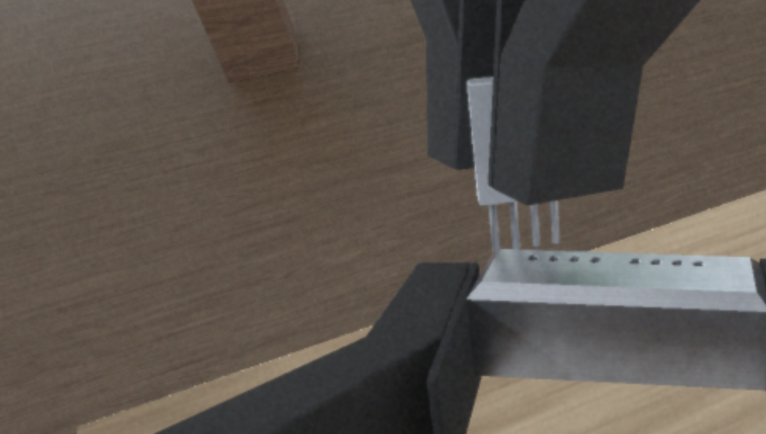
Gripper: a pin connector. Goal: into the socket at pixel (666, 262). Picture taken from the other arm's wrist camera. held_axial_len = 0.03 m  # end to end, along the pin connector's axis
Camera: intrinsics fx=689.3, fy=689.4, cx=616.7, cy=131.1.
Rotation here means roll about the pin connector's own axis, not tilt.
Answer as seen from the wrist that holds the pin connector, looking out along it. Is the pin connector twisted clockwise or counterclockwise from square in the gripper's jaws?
clockwise

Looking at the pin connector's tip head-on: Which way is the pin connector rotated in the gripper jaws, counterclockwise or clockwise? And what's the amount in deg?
26° counterclockwise

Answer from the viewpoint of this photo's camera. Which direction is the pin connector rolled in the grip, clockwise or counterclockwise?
clockwise
